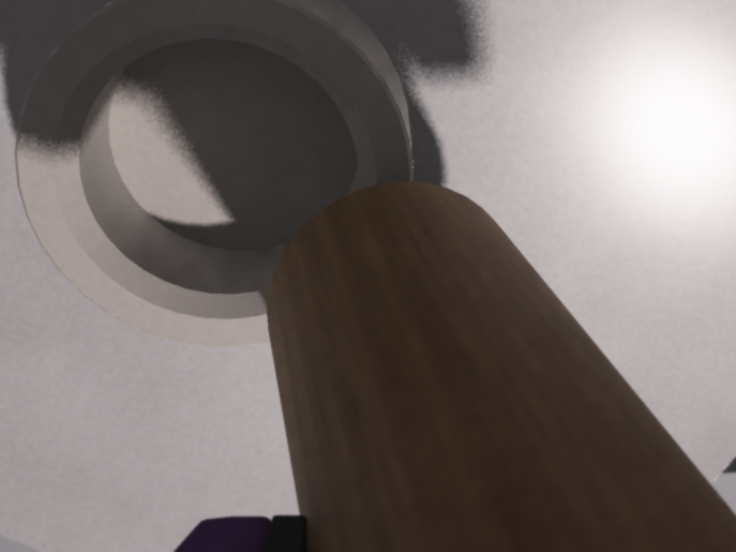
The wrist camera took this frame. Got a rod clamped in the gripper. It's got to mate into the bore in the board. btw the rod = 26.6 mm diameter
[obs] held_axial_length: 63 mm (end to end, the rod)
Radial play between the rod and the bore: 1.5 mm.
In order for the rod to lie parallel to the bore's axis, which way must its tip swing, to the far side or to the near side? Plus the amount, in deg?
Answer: Near side, 3.9°

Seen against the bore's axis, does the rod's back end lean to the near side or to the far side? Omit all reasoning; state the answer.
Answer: Near side

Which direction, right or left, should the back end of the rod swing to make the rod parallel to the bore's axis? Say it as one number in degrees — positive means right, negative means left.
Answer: -11.3

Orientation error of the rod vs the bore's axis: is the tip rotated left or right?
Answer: Left

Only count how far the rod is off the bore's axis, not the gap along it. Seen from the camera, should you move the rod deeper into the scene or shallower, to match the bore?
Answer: Shallower

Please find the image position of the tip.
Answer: [395, 301]

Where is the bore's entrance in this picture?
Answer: [217, 180]

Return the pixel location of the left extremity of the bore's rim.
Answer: [73, 155]

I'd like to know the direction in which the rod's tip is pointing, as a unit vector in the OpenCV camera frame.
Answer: [-0.26, -0.31, 0.92]

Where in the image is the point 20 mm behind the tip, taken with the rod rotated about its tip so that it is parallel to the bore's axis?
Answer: [398, 424]

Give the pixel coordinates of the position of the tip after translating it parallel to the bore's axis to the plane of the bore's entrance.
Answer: [395, 272]

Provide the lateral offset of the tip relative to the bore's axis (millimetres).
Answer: 22 mm
